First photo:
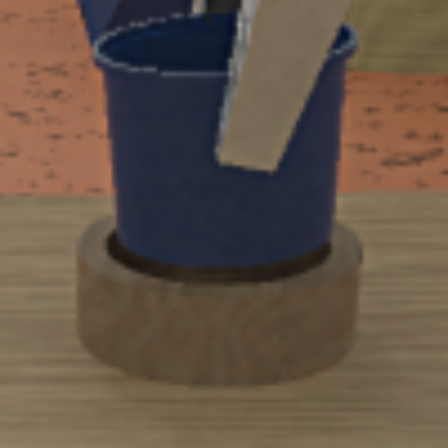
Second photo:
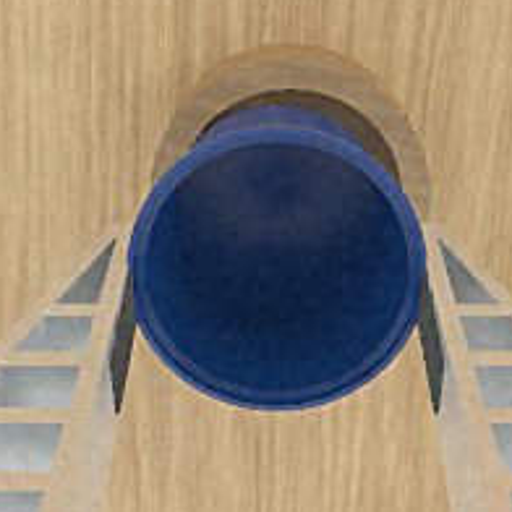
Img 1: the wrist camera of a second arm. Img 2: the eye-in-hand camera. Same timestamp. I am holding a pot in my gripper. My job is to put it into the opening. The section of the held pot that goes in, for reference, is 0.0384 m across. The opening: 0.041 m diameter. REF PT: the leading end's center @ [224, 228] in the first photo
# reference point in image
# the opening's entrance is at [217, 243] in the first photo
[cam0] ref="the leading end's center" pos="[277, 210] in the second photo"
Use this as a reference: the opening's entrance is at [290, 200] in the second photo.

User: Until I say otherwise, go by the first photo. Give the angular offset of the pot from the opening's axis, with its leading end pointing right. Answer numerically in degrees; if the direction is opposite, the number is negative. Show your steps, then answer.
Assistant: Leading end at [224, 228]
30 mm back along its center line: [222, 66]
If it were straight, that would be at [229, 66]
The difference has a component of 7.1 px left
At about 5.89 px/mm, that's 7.1 / 5.89 = 1.2 mm
Its rear end leans asin(1.2 / 30) = 2° that way, so its leading end points right
So: 2
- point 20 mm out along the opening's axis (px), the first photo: [220, 138]
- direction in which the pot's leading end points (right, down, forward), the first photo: [0.10, 0.91, 0.41]
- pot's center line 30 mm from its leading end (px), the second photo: [277, 265]
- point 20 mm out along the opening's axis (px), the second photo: [290, 237]
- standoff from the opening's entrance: 3.7 mm
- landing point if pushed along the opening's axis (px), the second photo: [277, 204]
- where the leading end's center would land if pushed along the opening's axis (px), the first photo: [223, 247]

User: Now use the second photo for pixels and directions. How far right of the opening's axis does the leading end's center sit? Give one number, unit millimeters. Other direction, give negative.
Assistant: -2.3

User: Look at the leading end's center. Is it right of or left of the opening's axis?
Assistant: left
